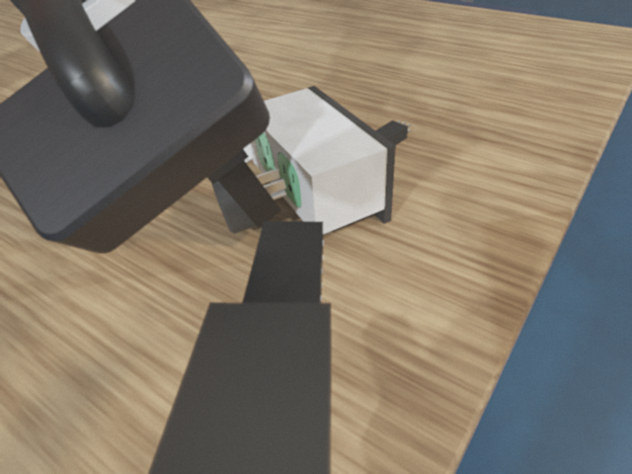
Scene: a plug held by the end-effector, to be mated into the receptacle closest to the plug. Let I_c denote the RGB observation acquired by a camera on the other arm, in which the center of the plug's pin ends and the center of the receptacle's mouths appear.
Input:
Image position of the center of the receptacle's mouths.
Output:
(289, 180)
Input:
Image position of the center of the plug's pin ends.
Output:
(284, 184)
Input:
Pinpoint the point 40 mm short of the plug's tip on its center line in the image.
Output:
(223, 206)
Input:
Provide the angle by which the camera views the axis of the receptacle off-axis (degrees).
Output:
71.8 degrees
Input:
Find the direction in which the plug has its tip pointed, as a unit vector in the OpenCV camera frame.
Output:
[0.93, -0.35, 0.14]
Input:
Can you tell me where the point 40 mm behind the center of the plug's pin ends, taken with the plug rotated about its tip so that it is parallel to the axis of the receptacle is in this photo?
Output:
(224, 206)
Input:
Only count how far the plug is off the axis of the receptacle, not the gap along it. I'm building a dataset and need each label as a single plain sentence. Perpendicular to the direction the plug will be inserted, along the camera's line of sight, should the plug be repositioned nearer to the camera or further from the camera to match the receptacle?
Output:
It should be repositioned nearer to the camera.
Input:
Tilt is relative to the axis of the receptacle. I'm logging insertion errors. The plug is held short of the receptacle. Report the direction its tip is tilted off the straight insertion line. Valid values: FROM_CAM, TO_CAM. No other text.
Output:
TO_CAM
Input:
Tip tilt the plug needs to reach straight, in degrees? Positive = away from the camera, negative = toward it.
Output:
+11.1°
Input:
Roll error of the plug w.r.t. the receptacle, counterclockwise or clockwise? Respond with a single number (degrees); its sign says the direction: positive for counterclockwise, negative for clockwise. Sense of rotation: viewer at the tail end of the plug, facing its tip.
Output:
0.9
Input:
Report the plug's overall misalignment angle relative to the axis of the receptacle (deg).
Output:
11.1 degrees
